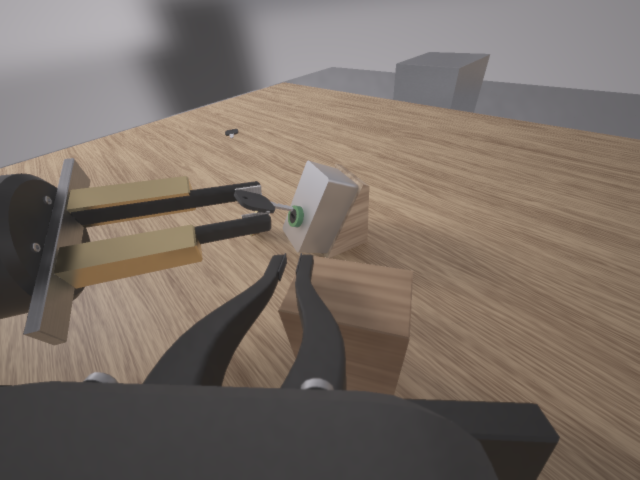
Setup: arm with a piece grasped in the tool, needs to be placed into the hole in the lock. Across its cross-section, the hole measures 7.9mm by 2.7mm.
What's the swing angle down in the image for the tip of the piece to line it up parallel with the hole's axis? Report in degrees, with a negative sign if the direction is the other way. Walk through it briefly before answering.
Tip at (292, 208)
30 mm back along its center line: (258, 202)
If it were straight, that would be at (256, 203)
The difference has a component of 1.5 px up in the image
At about 1.39 px/mm, that's 1.5 / 1.39 = 1.1 mm
Its rear end leans asin(1.1 / 30) = 2° that way, so its tip points down in the image
So: -2
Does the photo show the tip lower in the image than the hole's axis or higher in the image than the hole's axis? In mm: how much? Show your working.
Tip at (292, 208), hole at (293, 216)
Gap along the axis ≈ 12.4 mm
Pushed straight in, it lands at (305, 210)
Its miss has a component of 7.1 px up in the image
Scale that way ≈ 1.17 px/mm
Offset = 7.1 / 1.17 = 6.1 mm
So: 6.1 mm higher
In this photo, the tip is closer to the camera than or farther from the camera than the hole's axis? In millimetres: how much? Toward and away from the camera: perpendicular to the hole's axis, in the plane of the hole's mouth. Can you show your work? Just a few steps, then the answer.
Tip at (292, 208), hole at (293, 216)
Gap along the axis ≈ 12.4 mm
Pushed straight in, it lands at (305, 210)
Its miss has a component of 12.2 px closer to the camera
Scale that way ≈ 0.59 px/mm
Offset = 12.2 / 0.59 = 20.7 mm
So: 20.7 mm closer
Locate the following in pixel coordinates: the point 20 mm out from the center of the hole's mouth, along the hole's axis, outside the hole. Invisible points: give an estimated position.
(272, 213)
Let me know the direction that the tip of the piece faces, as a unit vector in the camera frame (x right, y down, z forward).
[0.75, 0.08, 0.65]
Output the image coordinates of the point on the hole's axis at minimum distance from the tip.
(280, 214)
